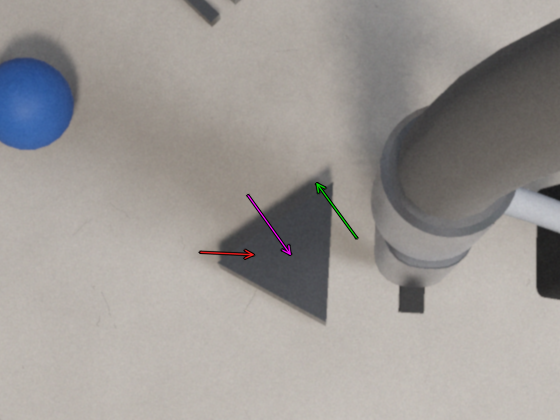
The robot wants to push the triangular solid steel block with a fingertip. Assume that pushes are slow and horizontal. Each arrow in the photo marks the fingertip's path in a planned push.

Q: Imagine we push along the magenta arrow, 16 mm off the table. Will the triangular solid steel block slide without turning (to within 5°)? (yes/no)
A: yes
